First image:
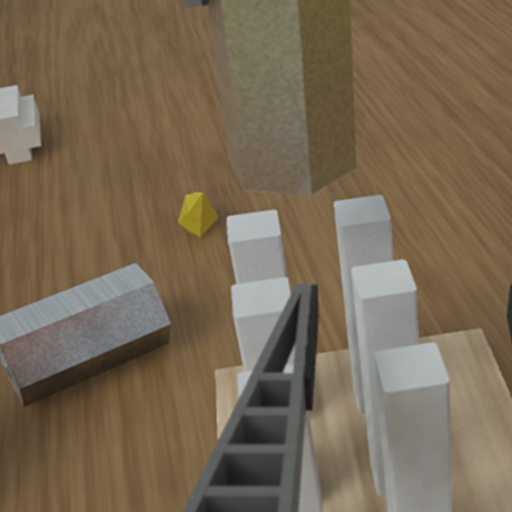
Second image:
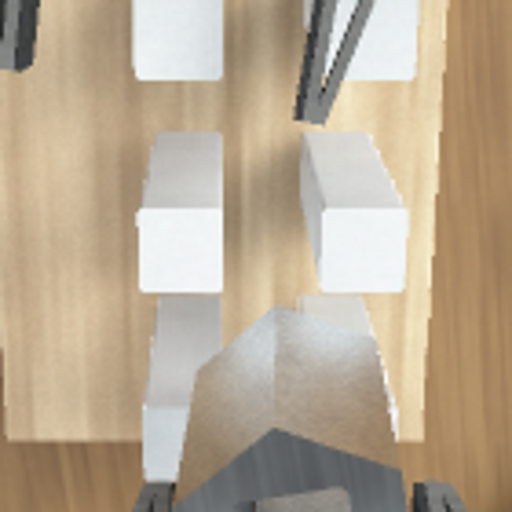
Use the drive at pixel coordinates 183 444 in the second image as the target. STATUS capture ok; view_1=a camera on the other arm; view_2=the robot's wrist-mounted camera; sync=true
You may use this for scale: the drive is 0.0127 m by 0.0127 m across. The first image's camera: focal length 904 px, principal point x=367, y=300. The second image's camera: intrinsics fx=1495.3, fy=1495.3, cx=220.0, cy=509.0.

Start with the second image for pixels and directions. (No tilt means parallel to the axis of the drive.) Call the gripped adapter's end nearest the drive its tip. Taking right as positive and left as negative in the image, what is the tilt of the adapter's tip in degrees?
2°
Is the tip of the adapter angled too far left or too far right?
Too far right
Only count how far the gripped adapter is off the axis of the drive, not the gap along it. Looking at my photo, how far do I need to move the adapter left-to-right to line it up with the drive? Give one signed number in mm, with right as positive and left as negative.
-16.7 mm
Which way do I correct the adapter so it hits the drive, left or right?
left
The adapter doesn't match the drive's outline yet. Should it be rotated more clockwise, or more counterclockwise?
It should be rotated more clockwise.
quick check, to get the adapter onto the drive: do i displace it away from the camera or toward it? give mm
away from the camera, 14.9 mm
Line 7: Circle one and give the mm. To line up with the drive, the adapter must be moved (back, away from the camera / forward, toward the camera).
Back, away from the camera, 14.9 mm
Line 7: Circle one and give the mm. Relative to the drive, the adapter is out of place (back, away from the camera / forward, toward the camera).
Forward, toward the camera, 14.9 mm
